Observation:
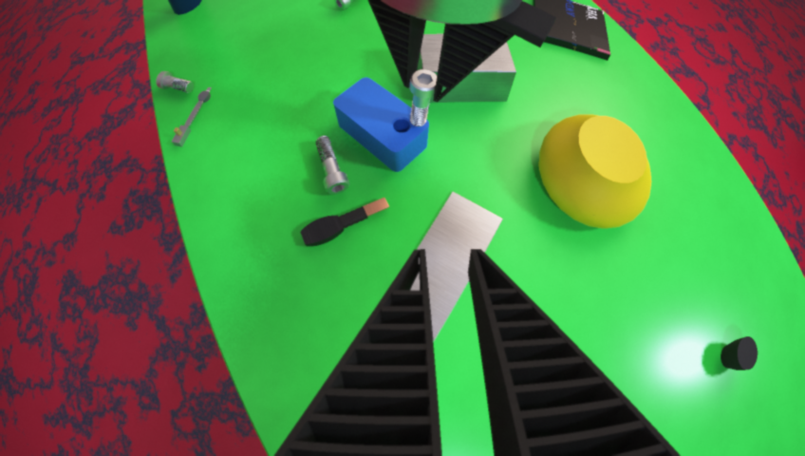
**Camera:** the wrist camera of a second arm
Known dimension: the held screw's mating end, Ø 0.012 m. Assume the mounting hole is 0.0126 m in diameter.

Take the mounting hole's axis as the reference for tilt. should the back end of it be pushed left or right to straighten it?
left
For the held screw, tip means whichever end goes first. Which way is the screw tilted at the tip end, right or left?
Left
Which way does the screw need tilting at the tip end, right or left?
Right
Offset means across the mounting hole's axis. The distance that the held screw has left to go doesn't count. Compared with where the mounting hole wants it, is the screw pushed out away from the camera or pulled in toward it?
Pushed out
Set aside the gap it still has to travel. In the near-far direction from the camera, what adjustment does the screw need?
Move it nearer the camera.
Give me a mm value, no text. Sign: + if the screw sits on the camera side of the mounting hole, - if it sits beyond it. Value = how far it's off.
-1.6
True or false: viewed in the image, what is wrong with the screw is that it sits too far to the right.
True
